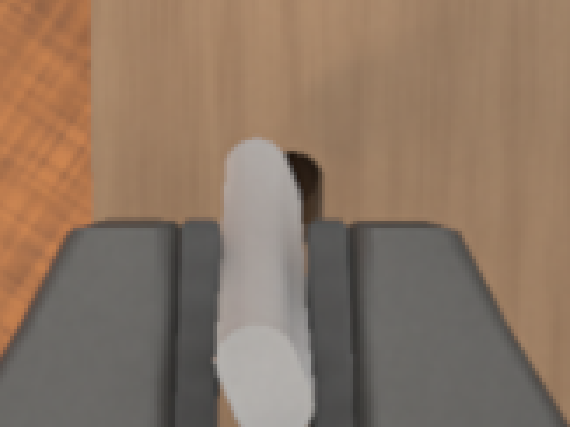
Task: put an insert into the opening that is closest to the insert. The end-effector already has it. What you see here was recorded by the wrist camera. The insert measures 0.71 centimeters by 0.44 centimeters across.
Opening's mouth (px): (291, 198)
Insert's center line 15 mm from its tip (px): (263, 276)
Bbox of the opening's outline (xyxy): [259, 151, 323, 245]
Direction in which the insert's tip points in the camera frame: [-0.01, -0.19, 0.98]
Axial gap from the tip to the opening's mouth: 4.8 mm
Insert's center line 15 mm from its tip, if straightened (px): (265, 262)
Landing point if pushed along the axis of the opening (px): (262, 162)
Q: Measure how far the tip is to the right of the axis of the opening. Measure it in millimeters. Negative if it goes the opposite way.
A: -2.1
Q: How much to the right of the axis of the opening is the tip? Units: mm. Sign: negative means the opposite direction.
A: -2.1
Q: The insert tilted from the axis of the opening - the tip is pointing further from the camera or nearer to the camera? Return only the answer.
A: Nearer
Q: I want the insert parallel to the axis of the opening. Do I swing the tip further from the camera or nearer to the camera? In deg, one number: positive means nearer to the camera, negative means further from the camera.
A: -3
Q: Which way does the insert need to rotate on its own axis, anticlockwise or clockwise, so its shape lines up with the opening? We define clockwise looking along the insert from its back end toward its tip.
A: Clockwise
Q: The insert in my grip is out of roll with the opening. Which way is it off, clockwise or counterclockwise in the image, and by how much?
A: Counterclockwise, by 21°.
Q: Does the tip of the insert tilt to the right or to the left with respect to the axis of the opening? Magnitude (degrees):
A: 1° right
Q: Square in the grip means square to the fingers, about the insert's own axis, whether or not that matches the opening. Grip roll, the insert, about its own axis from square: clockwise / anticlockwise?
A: Anticlockwise
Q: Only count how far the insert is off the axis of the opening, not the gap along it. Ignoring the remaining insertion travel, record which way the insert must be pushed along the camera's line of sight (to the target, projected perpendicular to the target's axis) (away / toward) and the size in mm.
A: Away, 2.9 mm
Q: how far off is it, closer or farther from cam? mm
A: closer, 2.9 mm
